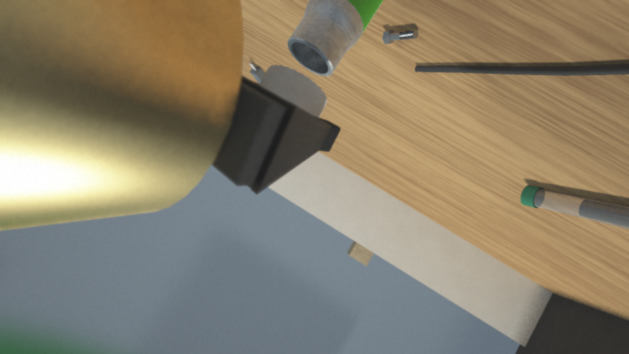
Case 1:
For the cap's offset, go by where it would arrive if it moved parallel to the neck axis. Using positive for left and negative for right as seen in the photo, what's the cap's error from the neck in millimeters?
-2 mm
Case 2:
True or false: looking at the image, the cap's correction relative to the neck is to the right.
False
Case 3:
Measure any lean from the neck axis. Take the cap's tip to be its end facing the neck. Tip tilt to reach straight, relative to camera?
3° toward the camera.
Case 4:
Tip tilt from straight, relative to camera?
3° away from the camera.
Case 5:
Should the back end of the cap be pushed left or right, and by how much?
Left, 4°
